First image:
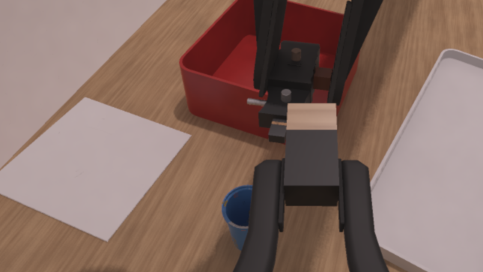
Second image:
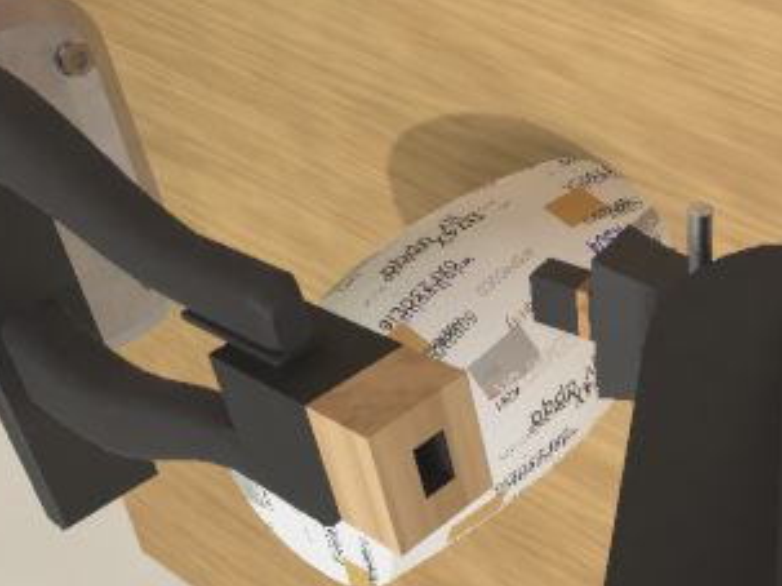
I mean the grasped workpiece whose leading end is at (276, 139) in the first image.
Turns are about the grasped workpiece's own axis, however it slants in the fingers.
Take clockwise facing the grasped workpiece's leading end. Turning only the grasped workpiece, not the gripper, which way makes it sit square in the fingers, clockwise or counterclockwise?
clockwise
